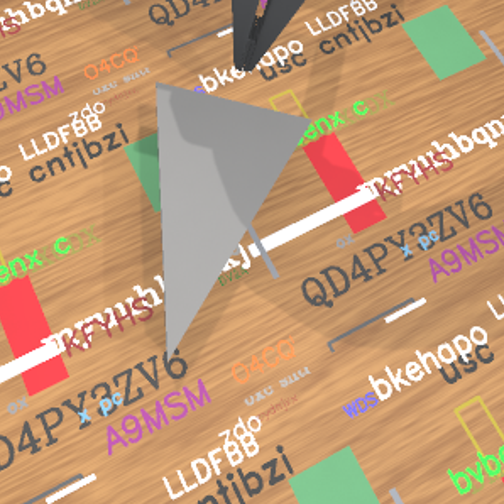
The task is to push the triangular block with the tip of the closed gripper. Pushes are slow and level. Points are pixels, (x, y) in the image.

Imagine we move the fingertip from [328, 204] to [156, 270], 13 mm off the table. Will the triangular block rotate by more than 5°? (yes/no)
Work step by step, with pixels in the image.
In the image, it goes mostly left.
The center of mass is at [208, 195]. Projected to the push's height, it's at [206, 200].
The push's line passes below the center of mass.
Pushing left, below the center of mass, turns it clockwise.
Answer: yes
